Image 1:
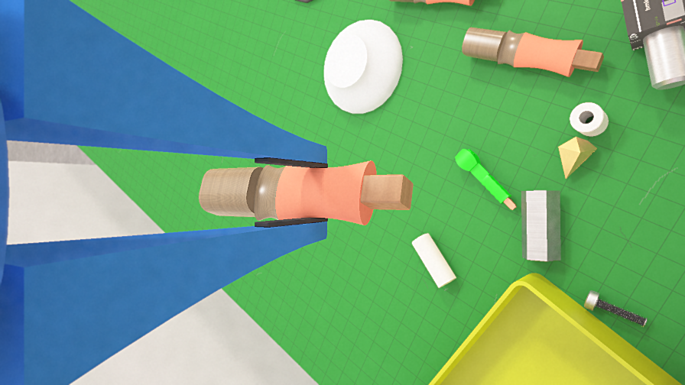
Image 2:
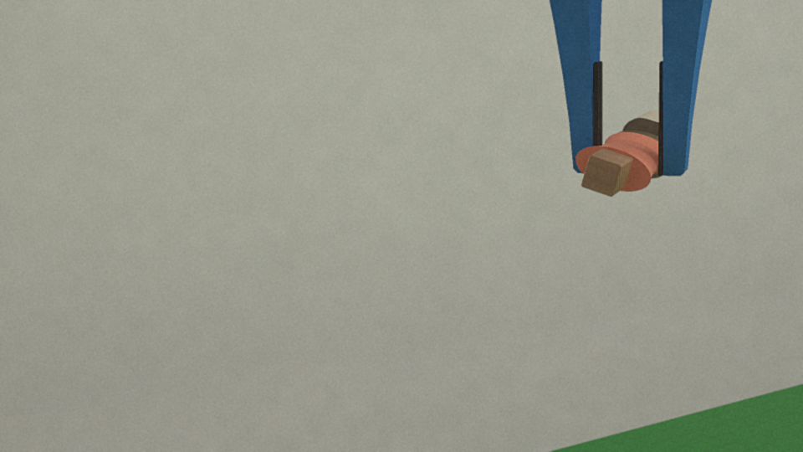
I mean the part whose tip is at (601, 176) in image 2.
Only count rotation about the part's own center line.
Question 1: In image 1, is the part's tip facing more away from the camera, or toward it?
Toward
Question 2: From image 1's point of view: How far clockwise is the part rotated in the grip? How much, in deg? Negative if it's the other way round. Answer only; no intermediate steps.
17
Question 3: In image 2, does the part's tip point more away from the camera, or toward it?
Toward
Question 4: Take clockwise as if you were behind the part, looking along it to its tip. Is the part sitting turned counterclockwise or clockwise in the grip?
Counterclockwise
